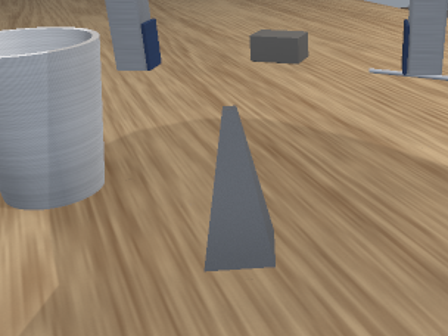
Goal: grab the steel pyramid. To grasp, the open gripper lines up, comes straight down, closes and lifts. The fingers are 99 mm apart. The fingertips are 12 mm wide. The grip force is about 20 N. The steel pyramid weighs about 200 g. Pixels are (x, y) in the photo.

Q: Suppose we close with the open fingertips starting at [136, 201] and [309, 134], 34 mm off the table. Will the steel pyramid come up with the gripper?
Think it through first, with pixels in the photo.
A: Way in: clear.
The fingers overlap it by 9 mm from their tips.
They only catch its edge, so the first finger pushes it aside.
Answer: No
